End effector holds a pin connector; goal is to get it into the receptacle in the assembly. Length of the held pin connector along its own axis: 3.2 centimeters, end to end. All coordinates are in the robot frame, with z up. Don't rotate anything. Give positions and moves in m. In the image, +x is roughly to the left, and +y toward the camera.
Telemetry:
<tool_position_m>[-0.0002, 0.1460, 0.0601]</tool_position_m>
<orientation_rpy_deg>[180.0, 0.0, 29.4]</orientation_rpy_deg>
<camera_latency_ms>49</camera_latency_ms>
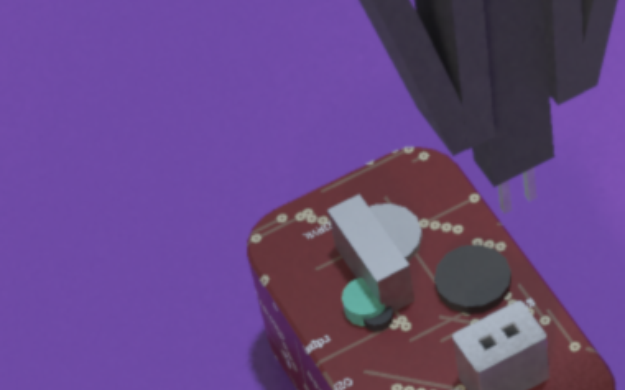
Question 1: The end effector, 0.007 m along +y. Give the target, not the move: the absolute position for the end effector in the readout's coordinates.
[-0.0002, 0.1530, 0.0601]
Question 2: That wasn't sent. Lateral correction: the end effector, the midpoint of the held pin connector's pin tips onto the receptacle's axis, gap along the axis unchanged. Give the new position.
[0.0030, 0.1447, 0.0601]
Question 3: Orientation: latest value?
[180.0, 0.0, 29.4]
